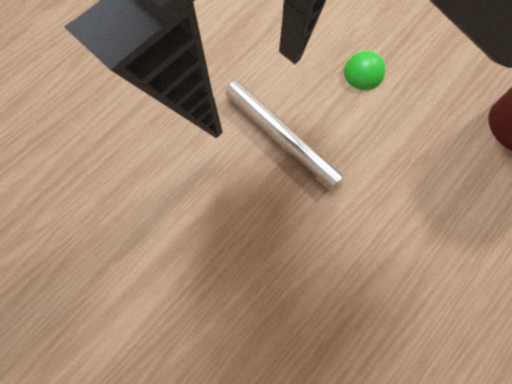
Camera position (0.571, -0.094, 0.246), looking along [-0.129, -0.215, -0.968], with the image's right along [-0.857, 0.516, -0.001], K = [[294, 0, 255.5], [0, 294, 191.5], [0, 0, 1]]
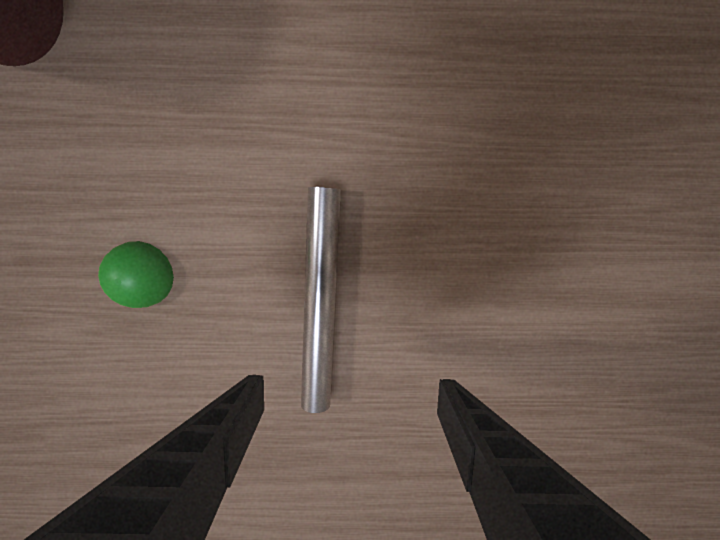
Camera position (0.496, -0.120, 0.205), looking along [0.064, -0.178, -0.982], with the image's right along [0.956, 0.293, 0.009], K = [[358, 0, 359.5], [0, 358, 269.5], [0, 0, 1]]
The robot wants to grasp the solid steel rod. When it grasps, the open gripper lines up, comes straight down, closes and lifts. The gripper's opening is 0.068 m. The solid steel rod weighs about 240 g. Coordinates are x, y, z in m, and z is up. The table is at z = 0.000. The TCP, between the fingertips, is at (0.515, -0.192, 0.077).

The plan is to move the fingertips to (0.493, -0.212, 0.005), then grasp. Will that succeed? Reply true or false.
true
